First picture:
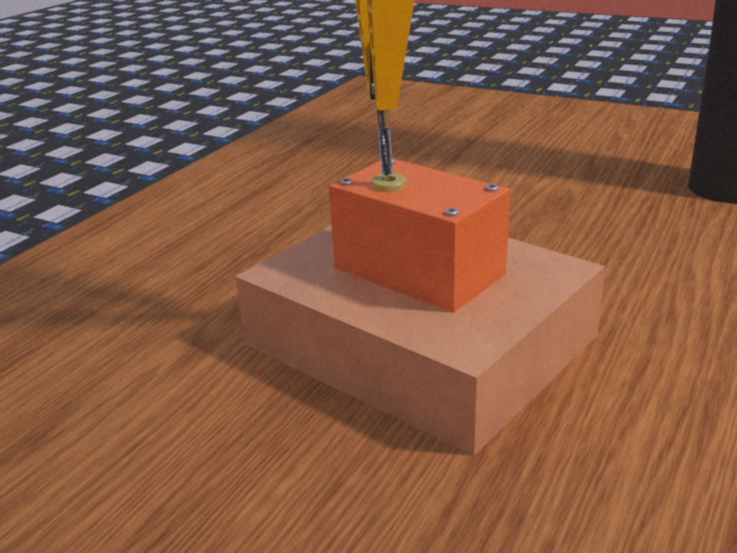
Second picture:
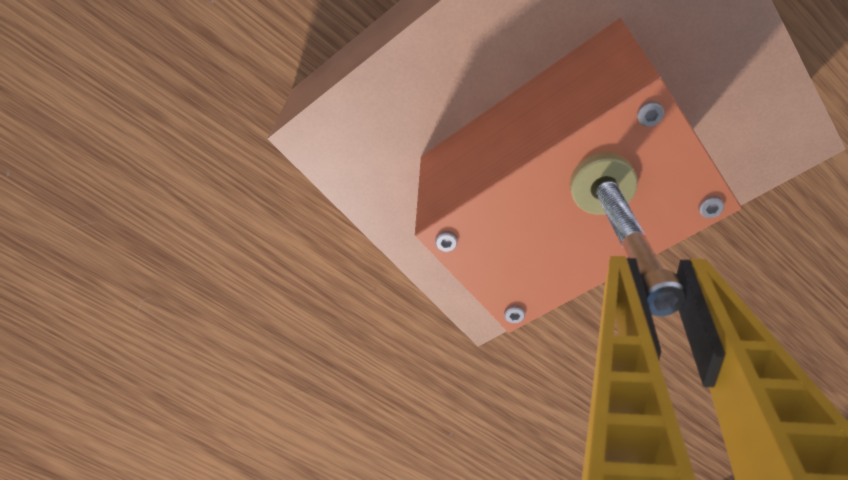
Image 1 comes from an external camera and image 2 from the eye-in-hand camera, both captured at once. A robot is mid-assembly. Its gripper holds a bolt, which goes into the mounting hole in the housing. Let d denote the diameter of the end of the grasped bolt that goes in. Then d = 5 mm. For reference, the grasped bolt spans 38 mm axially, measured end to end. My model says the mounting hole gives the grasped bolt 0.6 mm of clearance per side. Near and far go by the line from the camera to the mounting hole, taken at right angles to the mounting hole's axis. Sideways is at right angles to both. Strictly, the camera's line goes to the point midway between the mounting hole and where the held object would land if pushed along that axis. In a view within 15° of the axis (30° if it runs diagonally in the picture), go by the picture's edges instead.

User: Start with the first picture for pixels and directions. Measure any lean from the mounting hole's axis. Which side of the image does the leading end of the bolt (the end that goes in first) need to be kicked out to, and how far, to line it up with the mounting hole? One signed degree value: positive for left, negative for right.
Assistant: 2°

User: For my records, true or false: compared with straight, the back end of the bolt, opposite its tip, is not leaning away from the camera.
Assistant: False

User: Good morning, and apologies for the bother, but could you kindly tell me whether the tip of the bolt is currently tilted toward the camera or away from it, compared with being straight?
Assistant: Toward

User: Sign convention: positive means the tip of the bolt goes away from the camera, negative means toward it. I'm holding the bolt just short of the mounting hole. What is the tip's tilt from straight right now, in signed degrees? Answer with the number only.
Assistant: -4

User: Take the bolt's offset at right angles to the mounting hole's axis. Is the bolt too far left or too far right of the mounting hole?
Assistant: left

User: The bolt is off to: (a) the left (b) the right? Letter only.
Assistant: a

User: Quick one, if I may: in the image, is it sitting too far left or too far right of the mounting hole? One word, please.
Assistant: left
